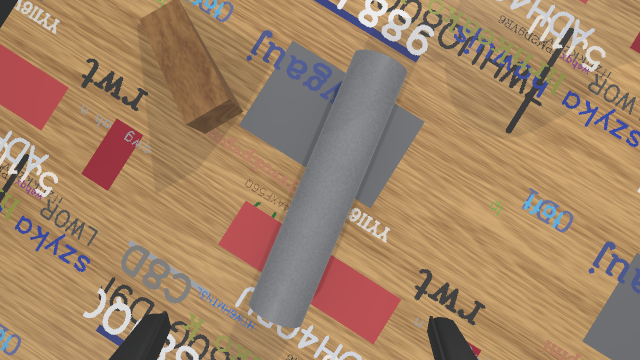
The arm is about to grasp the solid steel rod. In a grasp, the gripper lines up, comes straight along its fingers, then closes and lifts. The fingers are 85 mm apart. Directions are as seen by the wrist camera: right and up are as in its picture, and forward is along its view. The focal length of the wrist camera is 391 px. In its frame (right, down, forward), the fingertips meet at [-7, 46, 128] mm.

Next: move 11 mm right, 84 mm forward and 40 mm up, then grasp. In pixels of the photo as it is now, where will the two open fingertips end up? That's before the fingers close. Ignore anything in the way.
[249, 192] and [405, 193]

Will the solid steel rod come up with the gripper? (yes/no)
no

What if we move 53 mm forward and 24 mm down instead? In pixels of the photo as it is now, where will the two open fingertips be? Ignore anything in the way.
[213, 330] and [396, 332]

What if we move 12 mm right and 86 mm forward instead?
[251, 263] and [406, 265]

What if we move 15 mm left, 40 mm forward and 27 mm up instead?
[171, 224] and [367, 226]
